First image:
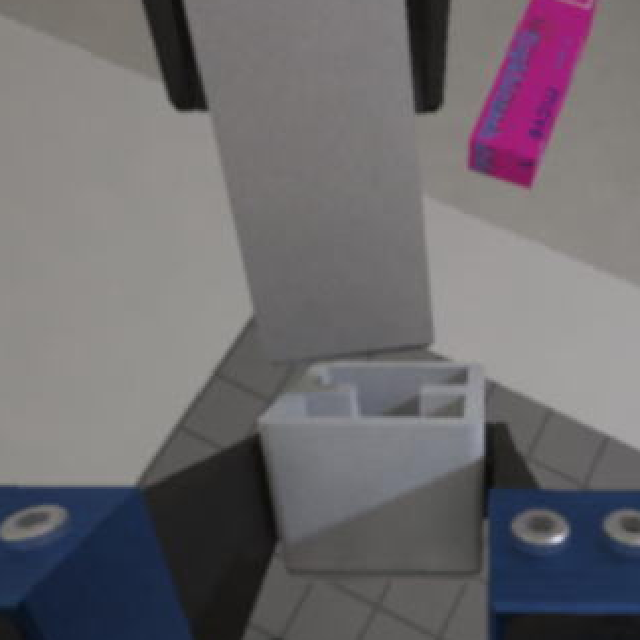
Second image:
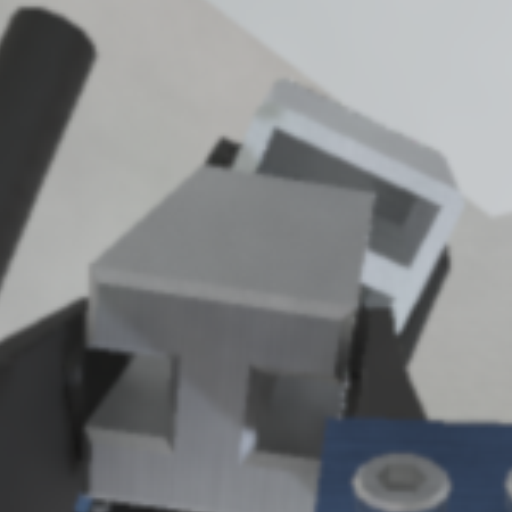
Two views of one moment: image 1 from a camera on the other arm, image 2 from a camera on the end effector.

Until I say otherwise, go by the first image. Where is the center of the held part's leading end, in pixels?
[348, 341]
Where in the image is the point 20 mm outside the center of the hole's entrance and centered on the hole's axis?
[378, 271]
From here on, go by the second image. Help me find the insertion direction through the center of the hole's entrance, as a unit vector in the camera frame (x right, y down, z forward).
[-0.05, -0.41, 0.91]
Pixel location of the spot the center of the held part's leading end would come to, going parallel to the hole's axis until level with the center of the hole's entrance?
[284, 243]
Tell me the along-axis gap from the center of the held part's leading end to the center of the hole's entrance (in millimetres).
8.8 mm
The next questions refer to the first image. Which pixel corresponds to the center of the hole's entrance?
[387, 388]
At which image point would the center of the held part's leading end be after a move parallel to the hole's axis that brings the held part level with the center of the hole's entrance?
[353, 391]
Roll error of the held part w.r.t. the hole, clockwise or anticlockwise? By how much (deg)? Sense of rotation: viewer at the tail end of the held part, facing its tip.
anticlockwise, 16.7°
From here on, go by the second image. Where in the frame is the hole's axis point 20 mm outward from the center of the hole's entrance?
[317, 289]
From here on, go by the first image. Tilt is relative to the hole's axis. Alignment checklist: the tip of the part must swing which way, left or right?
left
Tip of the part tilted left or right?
Right
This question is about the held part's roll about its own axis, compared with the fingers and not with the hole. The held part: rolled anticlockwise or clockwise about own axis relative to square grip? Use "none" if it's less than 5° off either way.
clockwise
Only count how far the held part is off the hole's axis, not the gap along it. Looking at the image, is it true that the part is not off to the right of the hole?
Yes
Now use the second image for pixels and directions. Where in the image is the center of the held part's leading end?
[280, 260]
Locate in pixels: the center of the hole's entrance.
[322, 247]
